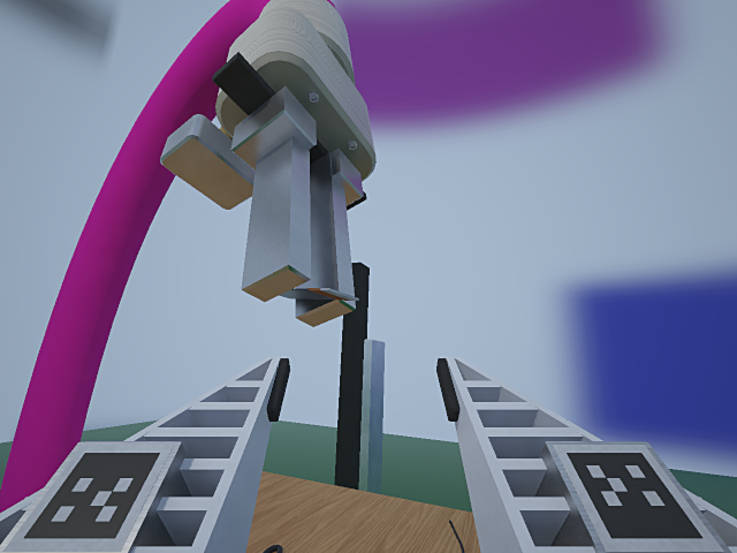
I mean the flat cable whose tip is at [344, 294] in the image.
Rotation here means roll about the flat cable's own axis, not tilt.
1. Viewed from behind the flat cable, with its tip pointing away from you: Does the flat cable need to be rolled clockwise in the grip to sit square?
no

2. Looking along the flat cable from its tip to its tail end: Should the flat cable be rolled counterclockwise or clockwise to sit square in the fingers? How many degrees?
clockwise, 11°

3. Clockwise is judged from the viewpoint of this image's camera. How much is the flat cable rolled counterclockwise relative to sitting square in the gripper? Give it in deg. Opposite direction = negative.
11
